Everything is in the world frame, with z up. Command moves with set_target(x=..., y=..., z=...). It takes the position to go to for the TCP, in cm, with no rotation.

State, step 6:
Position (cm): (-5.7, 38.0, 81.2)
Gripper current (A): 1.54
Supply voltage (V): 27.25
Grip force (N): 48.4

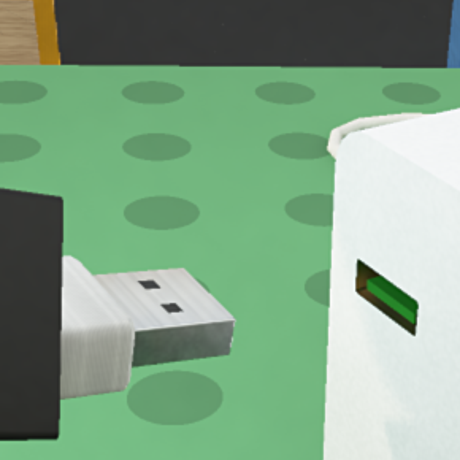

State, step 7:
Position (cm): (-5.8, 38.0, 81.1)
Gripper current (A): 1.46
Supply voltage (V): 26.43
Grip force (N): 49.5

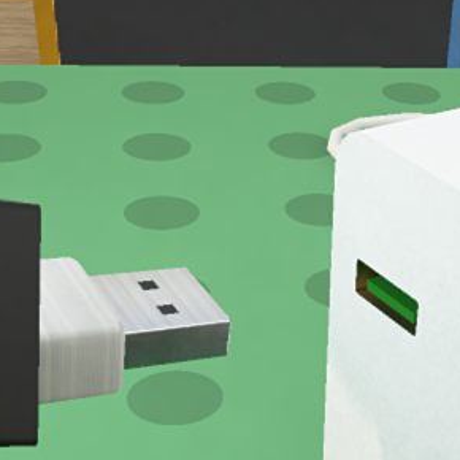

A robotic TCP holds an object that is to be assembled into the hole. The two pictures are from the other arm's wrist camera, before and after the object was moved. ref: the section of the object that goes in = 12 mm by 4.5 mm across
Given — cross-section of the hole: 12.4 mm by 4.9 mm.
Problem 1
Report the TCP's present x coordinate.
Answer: -5.8

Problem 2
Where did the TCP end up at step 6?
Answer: (-5.7, 38.0, 81.2)

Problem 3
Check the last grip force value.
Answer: 49.5 N
